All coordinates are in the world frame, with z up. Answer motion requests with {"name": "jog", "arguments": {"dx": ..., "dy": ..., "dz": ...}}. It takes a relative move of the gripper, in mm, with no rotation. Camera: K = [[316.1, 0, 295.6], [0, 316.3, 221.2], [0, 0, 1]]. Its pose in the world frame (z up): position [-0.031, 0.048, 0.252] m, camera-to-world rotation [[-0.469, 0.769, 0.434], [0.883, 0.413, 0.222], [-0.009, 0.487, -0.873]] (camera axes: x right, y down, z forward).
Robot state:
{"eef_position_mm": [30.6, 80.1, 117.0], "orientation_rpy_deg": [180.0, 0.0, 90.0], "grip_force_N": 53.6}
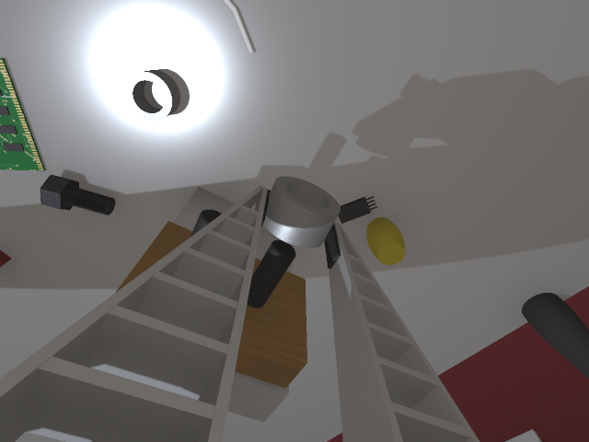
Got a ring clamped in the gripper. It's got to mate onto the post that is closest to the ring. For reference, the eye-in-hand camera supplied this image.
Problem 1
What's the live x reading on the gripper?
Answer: 30.6
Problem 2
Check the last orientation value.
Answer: [180.0, 0.0, 90.0]
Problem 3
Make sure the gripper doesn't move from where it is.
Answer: {"name": "jog", "arguments": {"dx": 0.0, "dy": 0.0, "dz": 0.0}}
